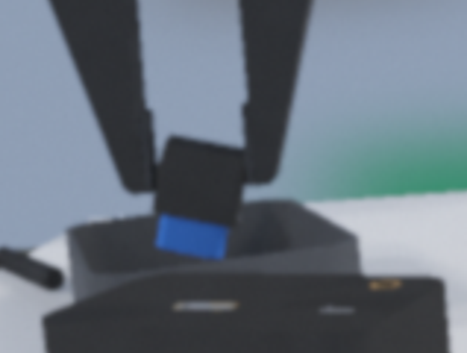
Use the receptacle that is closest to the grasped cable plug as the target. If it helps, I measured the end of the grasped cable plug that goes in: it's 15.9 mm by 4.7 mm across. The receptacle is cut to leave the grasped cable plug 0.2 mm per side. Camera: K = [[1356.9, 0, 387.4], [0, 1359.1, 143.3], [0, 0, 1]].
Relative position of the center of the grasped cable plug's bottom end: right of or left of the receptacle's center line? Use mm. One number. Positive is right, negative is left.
-2.1

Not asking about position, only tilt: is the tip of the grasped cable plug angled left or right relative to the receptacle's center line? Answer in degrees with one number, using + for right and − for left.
-14

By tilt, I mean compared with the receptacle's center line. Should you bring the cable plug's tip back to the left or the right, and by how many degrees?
The right, 14°

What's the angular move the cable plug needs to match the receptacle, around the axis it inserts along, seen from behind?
25 degrees clockwise

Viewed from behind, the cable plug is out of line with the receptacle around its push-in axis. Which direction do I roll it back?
Clockwise

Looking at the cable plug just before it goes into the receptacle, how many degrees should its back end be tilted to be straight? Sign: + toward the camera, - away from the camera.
-11°

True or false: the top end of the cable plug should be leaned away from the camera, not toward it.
True

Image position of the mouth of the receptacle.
(205, 306)

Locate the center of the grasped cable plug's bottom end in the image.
(190, 251)

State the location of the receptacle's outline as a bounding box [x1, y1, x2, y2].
[175, 303, 235, 309]

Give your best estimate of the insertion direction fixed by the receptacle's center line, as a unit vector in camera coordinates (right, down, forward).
[0.09, 0.99, 0.11]

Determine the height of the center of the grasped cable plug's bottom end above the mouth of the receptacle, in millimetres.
13.7 mm

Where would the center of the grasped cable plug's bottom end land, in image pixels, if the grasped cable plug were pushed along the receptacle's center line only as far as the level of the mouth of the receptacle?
(196, 307)
